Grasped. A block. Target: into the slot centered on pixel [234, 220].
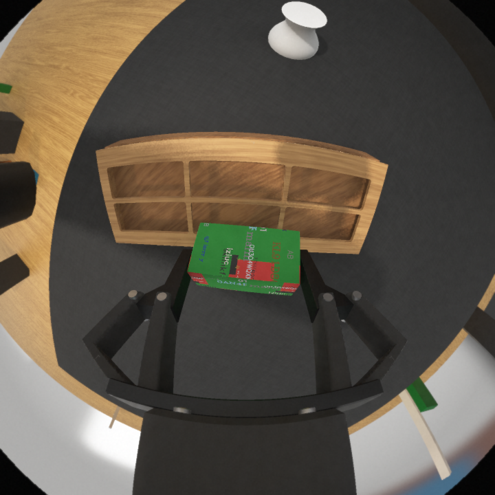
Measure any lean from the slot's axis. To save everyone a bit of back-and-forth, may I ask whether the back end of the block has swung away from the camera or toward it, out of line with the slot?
Away

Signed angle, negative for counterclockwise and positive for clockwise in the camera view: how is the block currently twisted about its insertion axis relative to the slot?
-3°

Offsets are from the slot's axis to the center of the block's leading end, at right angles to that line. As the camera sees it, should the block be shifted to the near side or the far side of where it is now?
the near side

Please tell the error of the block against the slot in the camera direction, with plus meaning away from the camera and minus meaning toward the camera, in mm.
+4 mm

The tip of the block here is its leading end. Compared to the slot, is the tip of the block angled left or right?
Right.

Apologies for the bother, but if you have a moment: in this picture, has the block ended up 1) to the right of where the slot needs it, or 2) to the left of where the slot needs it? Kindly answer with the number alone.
1
